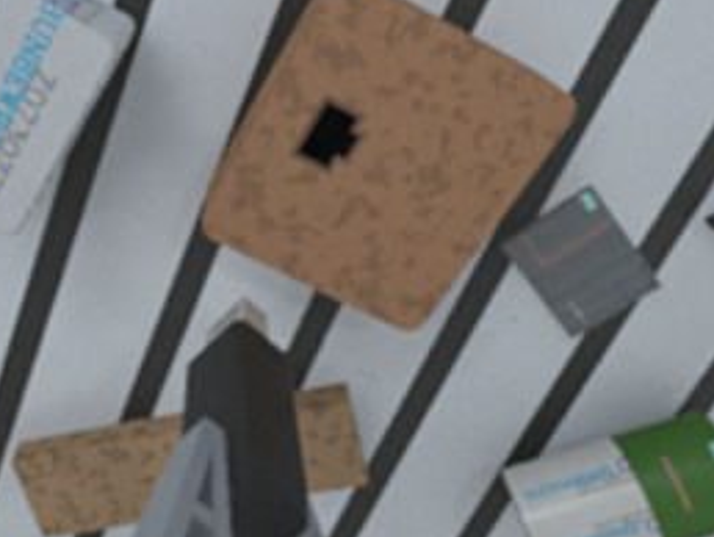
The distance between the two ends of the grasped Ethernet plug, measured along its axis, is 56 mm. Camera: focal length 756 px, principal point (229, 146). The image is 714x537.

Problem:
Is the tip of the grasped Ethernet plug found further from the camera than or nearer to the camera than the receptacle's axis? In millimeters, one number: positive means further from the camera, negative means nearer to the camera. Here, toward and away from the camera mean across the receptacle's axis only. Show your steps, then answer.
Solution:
Leading end at (236, 322), receptacle at (327, 135)
Gap along the axis ≈ 4.4 mm
Pushed straight in, it lands at (236, 311)
Its miss has a component of 168.4 px further from the camera
Scale that way ≈ 4.33 px/mm
Offset = 168.4 / 4.33 = 38.9 mm
=> 38.9
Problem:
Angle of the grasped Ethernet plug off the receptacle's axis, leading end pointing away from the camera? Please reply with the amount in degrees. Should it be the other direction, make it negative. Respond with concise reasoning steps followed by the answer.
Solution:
Leading end at (236, 322)
50 mm back along its center line: (241, 496)
If it were straight, that would be at (229, 508)
The difference has a component of 11.3 px nearer to the camera
At about 5.21 px/mm, that's 11.3 / 5.21 = 2.2 mm
Its back end leans asin(2.2 / 50) = 3° that way, so its leading end points further from the camera
=> 3
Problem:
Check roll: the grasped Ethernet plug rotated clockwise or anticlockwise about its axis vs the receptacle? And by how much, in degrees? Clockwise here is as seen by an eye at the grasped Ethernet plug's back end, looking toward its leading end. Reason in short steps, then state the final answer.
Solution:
Across its leading end, its midline runs from (221, 309) to (251, 334)
Matched to the receptacle, that would run from (217, 313) to (254, 330)
So it's rolled about 15° clockwise
=> Clockwise, 15°
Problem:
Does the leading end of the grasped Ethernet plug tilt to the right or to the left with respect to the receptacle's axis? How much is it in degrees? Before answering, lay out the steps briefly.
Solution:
Leading end at (236, 322)
50 mm back along its center line: (241, 496)
If it were straight, that would be at (229, 508)
The difference has a component of 13.5 px to the right
At about 6.64 px/mm, that's 13.5 / 6.64 = 2.0 mm
Its back end leans asin(2.0 / 50) = 2° that way, so its leading end points to the left
=> Left, 2°
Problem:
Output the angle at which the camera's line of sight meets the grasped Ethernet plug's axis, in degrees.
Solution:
30°
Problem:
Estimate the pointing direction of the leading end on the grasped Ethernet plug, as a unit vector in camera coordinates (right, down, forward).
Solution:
[-0.01, -0.30, 0.95]
